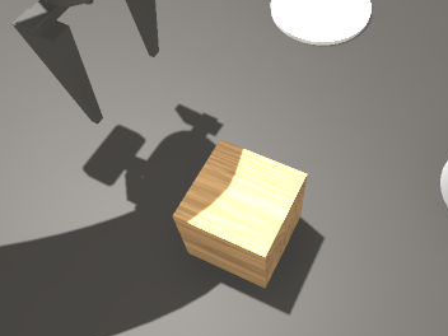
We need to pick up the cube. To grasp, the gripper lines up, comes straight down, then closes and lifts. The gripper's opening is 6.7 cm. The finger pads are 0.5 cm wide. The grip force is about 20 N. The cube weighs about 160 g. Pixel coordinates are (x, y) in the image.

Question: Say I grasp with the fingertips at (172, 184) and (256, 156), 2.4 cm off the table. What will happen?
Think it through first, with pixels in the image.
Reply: Way in: clear.
The fingers overlap it by 3.7 cm from their tips.
They meet a corner or a slope.
That's too steep for friction to hold.
Answer: It slips out as the fingers close.
